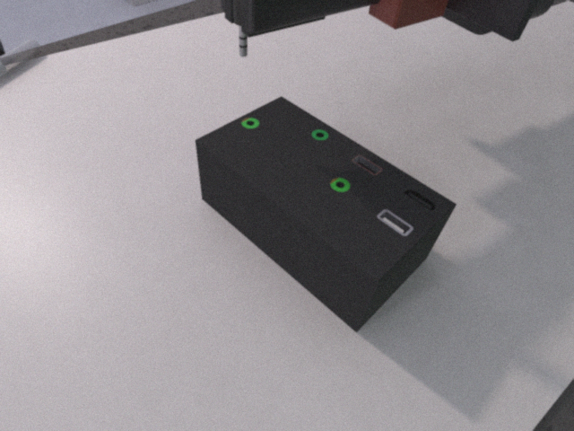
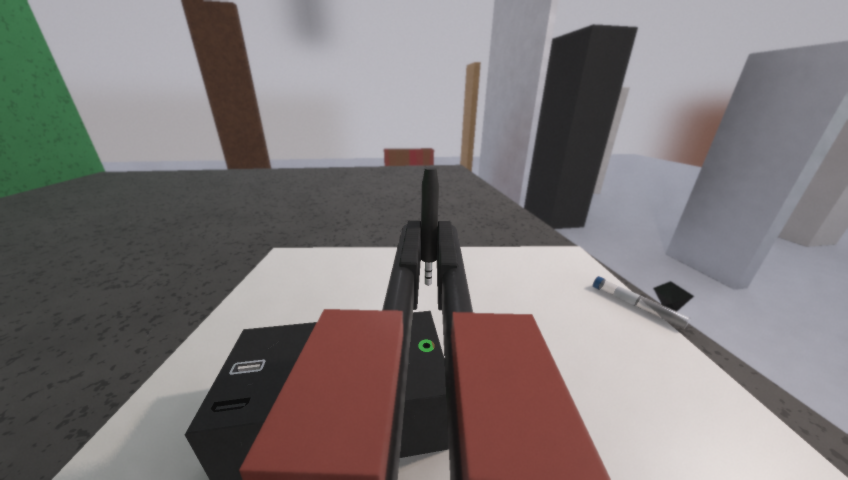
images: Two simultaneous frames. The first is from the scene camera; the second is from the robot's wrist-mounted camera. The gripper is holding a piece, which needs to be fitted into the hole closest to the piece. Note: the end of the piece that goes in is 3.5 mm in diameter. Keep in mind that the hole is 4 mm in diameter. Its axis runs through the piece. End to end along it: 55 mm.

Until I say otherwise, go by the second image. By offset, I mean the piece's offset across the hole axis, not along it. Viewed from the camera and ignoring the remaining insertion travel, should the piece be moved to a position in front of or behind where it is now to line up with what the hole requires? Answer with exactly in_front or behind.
in_front
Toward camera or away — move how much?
3.6 mm toward the camera.
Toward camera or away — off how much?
3.6 mm away from the camera.
